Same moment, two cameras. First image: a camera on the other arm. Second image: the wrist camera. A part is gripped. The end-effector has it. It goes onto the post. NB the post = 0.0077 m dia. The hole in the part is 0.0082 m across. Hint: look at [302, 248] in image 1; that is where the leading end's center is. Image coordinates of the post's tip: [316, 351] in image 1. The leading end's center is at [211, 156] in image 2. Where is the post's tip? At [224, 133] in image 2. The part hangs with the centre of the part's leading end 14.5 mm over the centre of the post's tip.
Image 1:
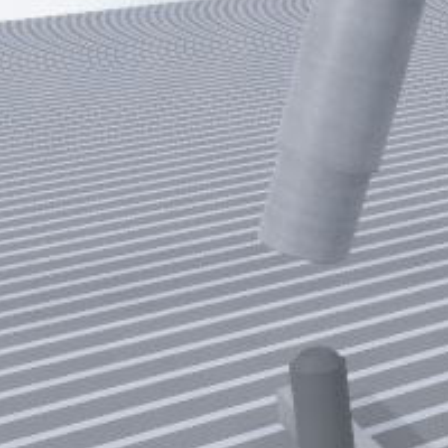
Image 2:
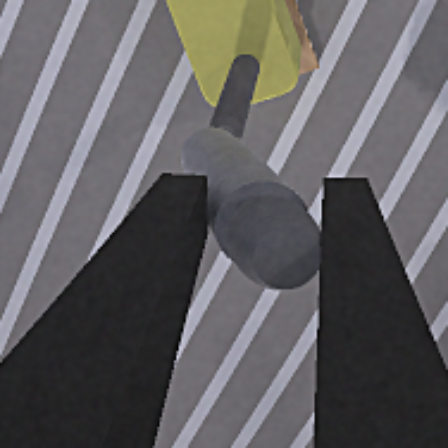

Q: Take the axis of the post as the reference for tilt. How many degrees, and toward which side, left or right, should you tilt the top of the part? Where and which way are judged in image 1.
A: 20 degrees, left
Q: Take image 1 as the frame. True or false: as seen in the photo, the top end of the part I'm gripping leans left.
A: False
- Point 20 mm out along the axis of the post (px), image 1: [300, 211]
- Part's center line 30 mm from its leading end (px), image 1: [360, 34]
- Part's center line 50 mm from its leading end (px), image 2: [257, 218]
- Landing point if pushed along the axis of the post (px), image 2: [220, 130]
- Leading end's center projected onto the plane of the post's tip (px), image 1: [314, 348]
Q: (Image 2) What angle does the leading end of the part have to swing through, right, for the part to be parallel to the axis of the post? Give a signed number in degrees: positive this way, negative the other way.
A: +11
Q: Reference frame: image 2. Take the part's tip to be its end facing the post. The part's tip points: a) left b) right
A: a
